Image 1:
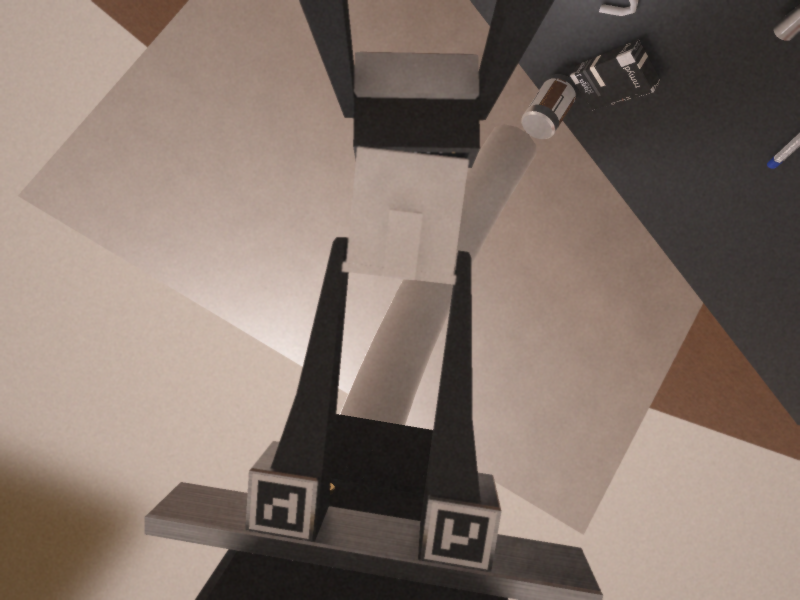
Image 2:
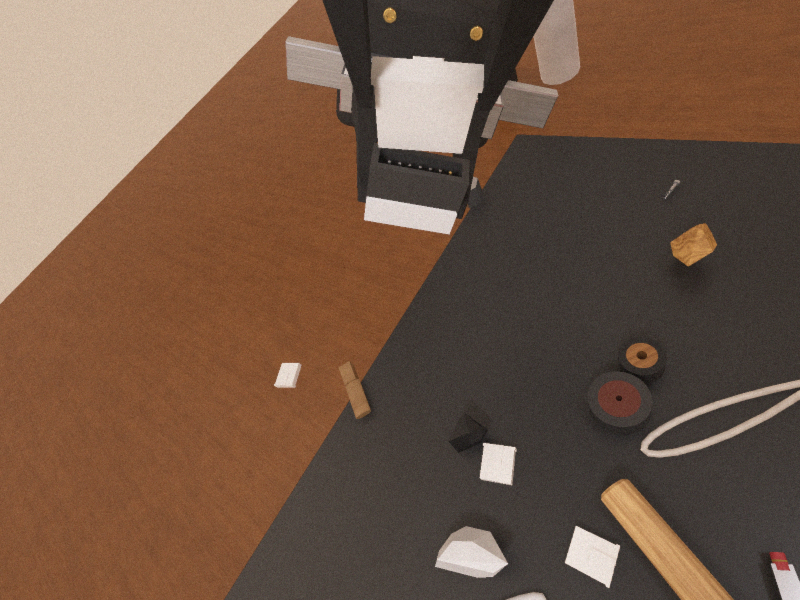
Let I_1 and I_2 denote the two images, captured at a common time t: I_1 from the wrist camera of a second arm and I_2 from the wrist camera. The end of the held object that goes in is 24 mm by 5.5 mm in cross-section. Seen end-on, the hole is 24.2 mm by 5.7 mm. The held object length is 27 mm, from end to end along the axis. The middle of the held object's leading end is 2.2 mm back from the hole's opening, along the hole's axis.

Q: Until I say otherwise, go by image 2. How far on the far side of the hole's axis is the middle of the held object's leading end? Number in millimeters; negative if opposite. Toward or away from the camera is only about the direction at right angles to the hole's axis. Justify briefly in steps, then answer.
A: Image 2: leading end at [420, 142], hole at [421, 163]
Image 1: leading end at [413, 154], hole at [415, 157]
Let g be the gap along the axis, d the offset away from image 2's camera, and s the offset to the right in image 2
s ≈ -1.4 mm
In image 2 it looks 5.4 mm out along the axis: 0.76 g + 0.66 d = 5.4
In image 1 it looks -0.6 mm out along the axis: 0.9 g - 0.44 d + 0.07 s = -0.6
Solving: g = 2.2 mm, d = 5.6 mm
Final answer: 5.6
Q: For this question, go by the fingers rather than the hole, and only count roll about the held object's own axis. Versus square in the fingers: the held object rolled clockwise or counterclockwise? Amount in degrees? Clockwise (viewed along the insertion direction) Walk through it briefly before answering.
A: Across its leading end, its midline runs from [379, 139] to [462, 145]
Square in the fingers, that would run from [379, 141] to [462, 143]
So it's rolled about 3° clockwise
Final answer: Clockwise, 3°
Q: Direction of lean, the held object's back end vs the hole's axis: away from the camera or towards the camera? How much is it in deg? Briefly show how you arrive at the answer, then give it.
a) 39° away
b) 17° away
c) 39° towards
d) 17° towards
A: If it were straight, the held object would be seen about 51° from end-on
It's seen about 34° from end-on
Its back end leans 51 - 34 = 17° towards the camera, so its leading end points away from the camera
Final answer: d
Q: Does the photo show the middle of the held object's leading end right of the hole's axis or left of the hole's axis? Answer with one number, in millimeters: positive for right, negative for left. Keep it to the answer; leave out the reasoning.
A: -1.4
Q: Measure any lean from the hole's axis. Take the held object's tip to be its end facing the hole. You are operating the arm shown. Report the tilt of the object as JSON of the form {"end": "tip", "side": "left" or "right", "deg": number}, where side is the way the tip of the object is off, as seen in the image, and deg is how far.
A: {"end": "tip", "side": "right", "deg": 4}
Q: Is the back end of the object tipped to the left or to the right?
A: left
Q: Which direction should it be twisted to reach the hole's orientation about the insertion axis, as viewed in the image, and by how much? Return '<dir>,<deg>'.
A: clockwise,2
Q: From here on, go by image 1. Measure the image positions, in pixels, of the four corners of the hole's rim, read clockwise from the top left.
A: [362, 151], [469, 152], [464, 163], [364, 162]
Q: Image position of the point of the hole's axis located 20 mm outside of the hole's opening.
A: [415, 240]
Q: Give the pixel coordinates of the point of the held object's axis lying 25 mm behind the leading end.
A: [400, 267]
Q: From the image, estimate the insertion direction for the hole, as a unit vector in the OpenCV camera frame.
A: [0.00, -0.99, 0.13]
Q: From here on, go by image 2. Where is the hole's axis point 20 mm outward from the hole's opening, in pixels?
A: [436, 100]
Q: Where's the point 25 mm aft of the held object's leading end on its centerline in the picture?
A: [426, 78]
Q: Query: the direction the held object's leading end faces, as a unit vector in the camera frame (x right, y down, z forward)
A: [-0.01, 0.23, 0.97]
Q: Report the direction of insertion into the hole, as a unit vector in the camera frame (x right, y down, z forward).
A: [-0.14, 0.49, 0.86]
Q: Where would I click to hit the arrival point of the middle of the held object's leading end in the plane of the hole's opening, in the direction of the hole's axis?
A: [419, 148]
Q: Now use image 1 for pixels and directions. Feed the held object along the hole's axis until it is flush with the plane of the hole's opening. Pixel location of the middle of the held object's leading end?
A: [413, 145]
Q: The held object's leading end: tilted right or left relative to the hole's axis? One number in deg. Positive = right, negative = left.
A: 7
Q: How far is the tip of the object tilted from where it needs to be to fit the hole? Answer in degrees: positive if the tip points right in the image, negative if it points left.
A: +7°
